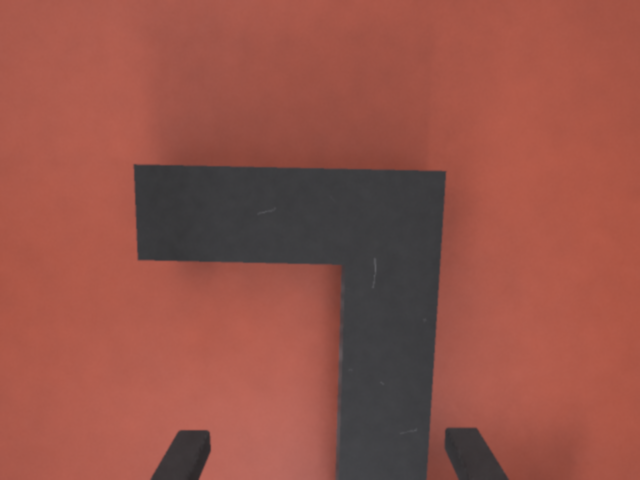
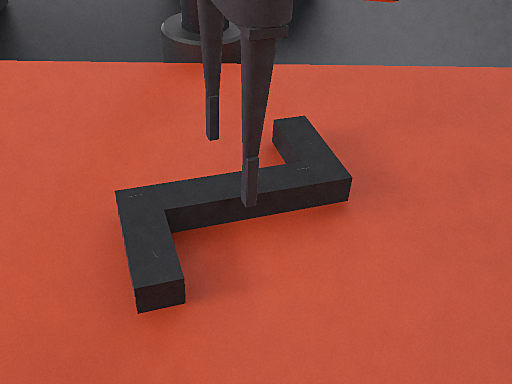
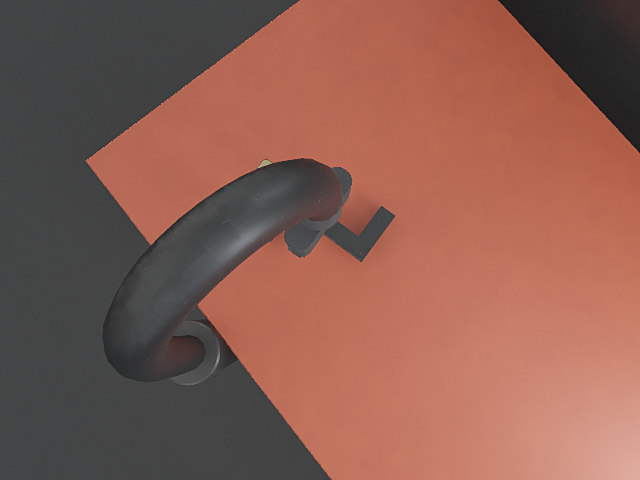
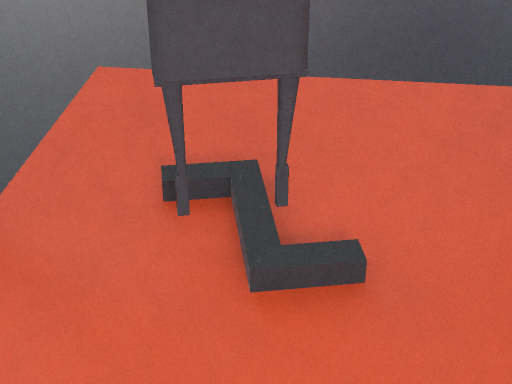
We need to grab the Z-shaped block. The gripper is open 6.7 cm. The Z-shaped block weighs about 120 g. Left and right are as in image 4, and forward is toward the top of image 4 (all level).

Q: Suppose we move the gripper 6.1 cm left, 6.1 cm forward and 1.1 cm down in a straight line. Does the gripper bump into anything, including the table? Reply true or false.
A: true
